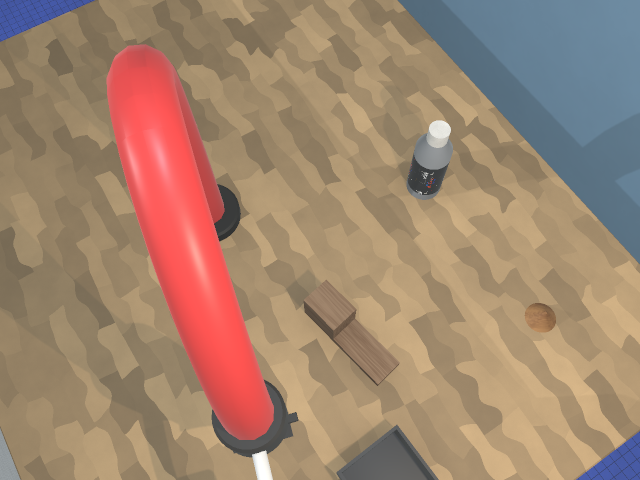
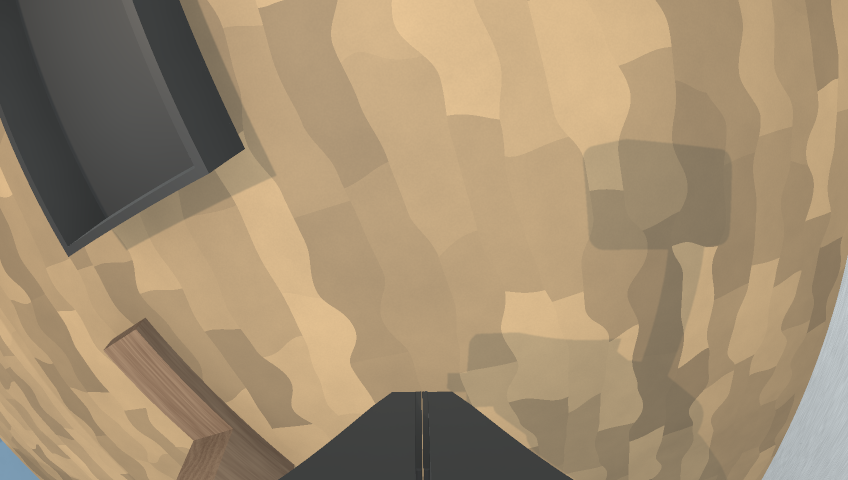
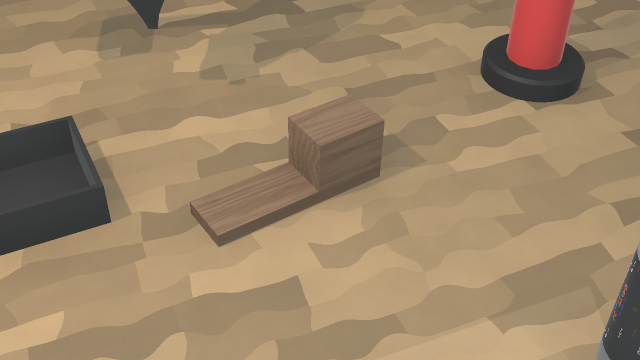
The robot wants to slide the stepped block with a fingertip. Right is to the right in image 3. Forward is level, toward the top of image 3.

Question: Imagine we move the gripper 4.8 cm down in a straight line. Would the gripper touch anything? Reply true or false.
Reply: false
